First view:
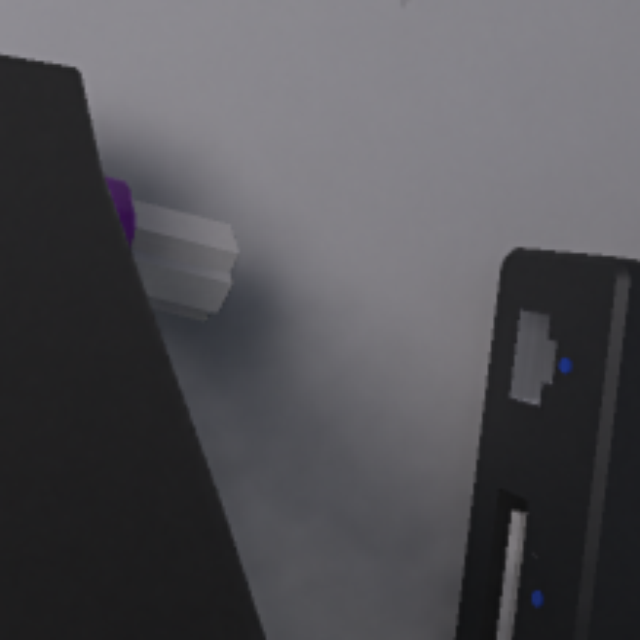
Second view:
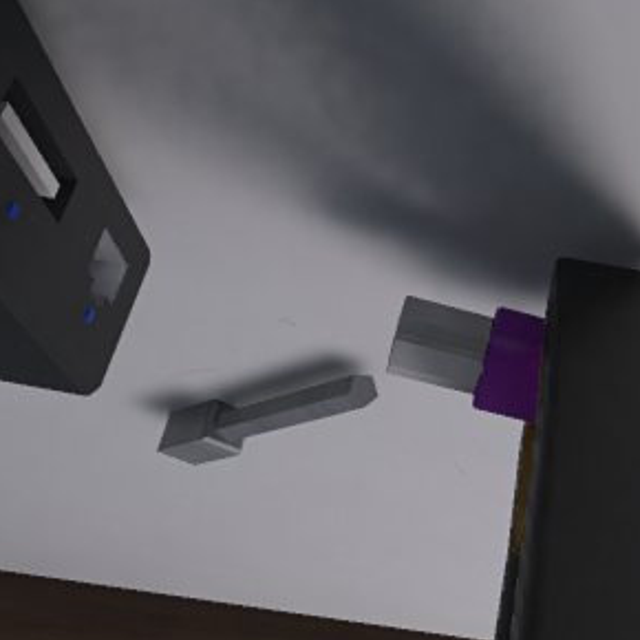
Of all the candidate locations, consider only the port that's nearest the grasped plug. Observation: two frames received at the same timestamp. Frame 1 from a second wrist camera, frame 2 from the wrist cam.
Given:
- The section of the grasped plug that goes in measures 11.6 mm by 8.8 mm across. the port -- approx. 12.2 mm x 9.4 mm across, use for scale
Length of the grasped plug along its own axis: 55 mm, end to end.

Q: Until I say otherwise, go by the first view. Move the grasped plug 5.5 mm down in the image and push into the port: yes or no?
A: No. Swing the grasped plug's tail end 6° down in the image, pivoting on its tip. Roll it 33° counterclockwise, as seen from its tail end. Then make that move, and guide it straight in.
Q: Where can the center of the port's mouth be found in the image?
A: [529, 356]
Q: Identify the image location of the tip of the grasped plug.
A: [219, 273]
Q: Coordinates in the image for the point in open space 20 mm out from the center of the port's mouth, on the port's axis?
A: [393, 338]
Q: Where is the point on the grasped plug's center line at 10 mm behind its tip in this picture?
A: [148, 255]
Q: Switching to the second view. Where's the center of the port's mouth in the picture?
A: [108, 267]
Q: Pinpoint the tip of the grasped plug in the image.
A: [396, 333]
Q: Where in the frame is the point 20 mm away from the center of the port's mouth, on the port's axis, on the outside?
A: [236, 291]
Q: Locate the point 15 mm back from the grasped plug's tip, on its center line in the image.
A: [484, 356]
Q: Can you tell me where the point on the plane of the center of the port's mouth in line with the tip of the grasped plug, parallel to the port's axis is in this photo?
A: [119, 280]
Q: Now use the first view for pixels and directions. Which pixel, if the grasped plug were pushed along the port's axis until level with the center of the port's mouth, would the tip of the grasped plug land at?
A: [532, 317]
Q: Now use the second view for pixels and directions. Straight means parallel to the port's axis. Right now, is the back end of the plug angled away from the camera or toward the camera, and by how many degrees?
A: Away from the camera, 5 degrees
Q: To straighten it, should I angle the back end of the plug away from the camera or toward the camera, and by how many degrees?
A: Toward the camera, 5 degrees
